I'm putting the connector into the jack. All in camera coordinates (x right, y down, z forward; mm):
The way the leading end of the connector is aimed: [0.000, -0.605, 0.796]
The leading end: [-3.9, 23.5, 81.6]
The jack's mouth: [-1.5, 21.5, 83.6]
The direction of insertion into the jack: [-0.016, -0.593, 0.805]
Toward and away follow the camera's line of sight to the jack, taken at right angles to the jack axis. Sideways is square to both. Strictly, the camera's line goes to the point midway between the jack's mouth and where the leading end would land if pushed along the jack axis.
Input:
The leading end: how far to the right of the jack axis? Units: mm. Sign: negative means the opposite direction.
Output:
-2.4

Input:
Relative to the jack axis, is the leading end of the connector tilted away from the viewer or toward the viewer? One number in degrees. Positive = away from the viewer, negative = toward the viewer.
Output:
-1

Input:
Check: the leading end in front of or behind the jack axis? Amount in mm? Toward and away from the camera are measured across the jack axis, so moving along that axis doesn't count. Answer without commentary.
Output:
behind, 0.5 mm

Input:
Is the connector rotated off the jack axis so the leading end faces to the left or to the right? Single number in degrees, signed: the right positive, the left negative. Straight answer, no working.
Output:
1
